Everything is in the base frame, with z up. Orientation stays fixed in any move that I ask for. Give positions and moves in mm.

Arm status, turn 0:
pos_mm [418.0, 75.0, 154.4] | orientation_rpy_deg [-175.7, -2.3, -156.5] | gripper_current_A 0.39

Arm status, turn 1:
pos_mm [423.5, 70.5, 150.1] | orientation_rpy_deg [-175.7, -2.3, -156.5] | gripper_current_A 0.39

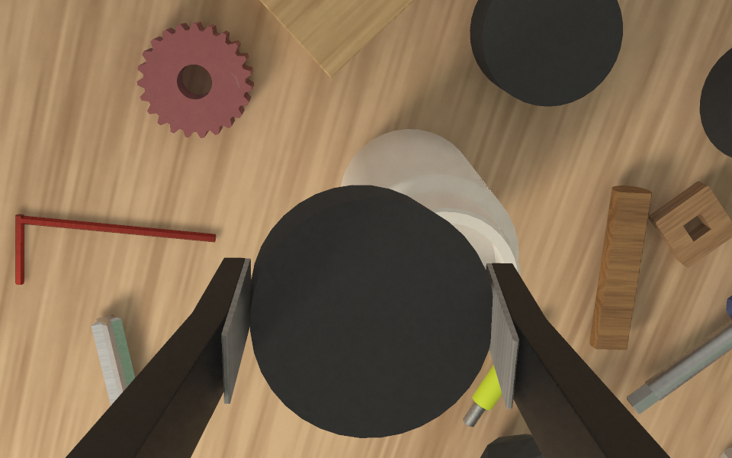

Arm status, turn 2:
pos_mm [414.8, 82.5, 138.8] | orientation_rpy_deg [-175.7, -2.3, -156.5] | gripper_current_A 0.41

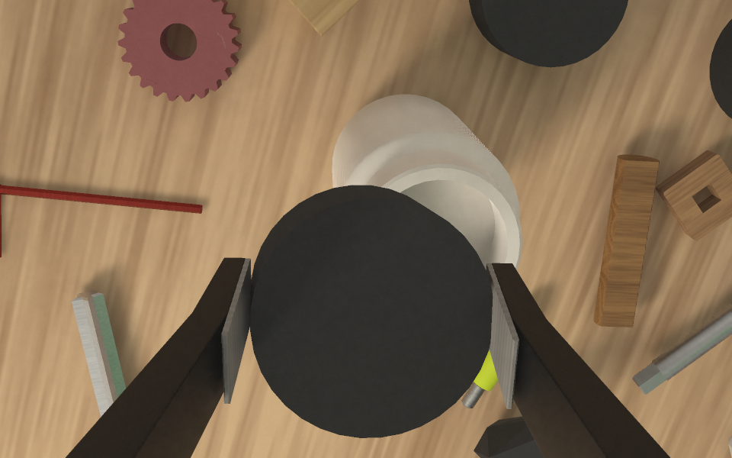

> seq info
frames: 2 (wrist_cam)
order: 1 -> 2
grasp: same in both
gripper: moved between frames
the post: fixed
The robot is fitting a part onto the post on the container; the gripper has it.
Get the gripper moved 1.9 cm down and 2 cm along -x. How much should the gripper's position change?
[-20.0, 0.0, -19.0]
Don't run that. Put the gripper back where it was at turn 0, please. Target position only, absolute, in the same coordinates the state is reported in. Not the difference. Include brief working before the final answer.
Now at [414.8, 82.5, 138.8]
Move by [3.2, -7.5, 15.6]
x: 414.8 + 3.2 = 418.0
y: 82.5 - 7.5 = 75.0
z: 138.8 + 15.6 = 154.4
Final answer: [418.0, 75.0, 154.4]
